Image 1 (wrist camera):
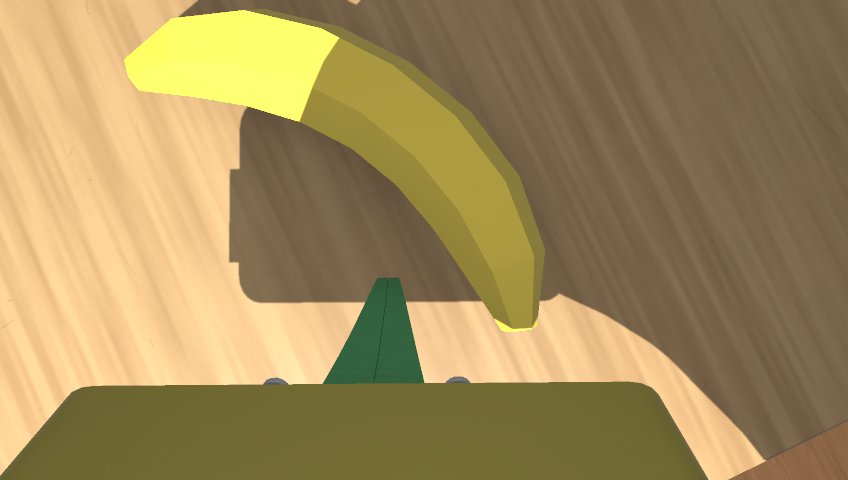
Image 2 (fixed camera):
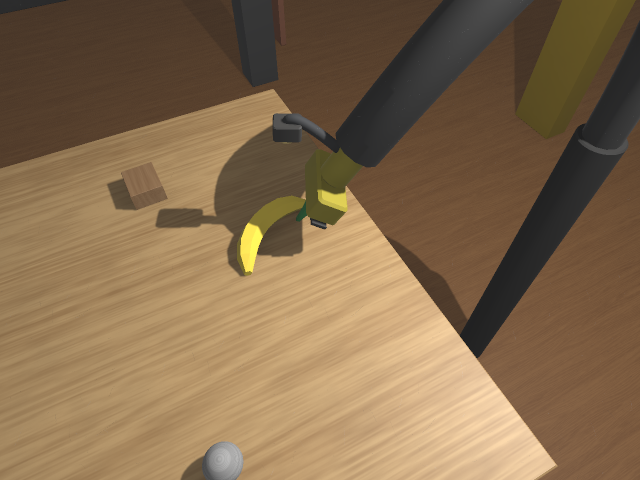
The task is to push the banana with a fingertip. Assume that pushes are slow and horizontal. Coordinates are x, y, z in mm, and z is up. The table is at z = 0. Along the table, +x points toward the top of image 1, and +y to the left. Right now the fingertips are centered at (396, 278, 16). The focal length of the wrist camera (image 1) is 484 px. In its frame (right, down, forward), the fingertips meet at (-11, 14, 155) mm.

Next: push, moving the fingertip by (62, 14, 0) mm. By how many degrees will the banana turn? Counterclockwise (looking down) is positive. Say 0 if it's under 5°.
0

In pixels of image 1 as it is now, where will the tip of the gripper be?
(345, 93)

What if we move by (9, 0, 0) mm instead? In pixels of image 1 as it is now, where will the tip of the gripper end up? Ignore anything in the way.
(388, 255)

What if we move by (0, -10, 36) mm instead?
(421, 289)

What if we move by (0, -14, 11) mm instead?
(433, 284)
